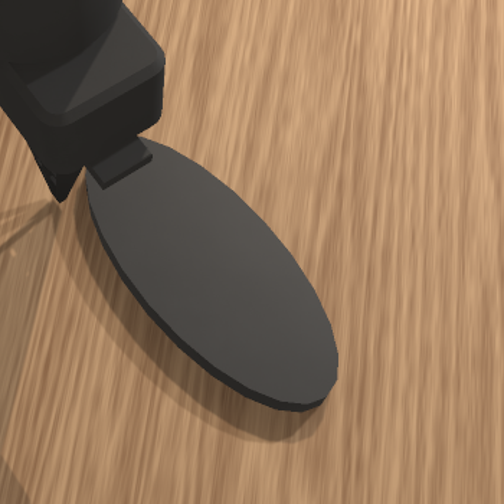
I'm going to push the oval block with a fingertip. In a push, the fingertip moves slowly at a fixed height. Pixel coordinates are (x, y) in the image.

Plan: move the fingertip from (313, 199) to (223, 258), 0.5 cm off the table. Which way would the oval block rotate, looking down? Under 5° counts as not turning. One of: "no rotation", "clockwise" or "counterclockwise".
no rotation
